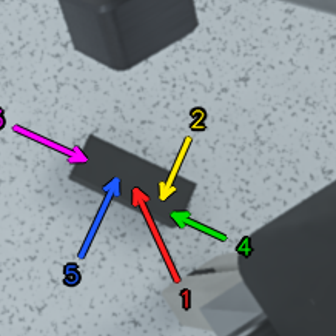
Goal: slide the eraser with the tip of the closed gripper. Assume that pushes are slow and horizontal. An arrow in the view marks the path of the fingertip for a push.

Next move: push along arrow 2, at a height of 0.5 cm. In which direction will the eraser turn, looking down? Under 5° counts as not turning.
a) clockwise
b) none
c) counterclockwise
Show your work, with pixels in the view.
The push goes from [188, 138] to [162, 197].
In the view, it goes mostly down.
The center of mass is at [131, 181].
The push's line passes right of the center of mass.
Pushing down, right of the center of mass, turns it clockwise.
Answer: a
